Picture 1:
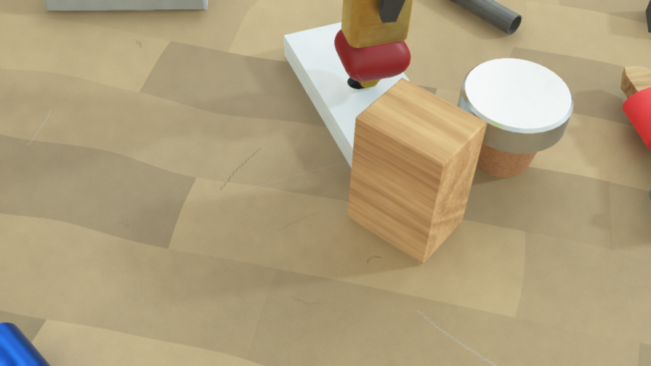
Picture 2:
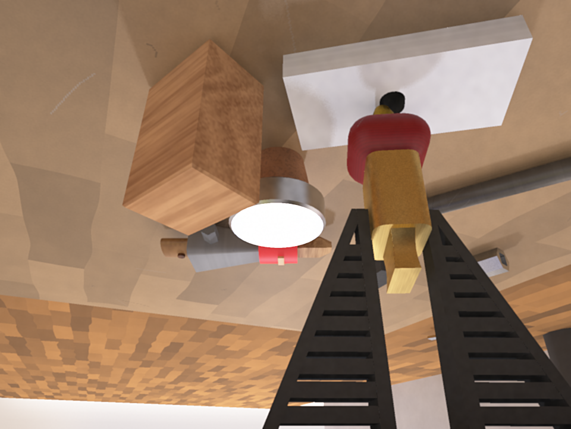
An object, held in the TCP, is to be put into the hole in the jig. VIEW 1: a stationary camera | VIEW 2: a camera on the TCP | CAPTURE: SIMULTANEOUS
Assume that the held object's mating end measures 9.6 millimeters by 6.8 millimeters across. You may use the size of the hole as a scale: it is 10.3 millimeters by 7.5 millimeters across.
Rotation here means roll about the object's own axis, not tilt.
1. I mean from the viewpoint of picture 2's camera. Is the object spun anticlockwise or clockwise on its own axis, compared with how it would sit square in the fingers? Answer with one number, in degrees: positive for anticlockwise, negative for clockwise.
7
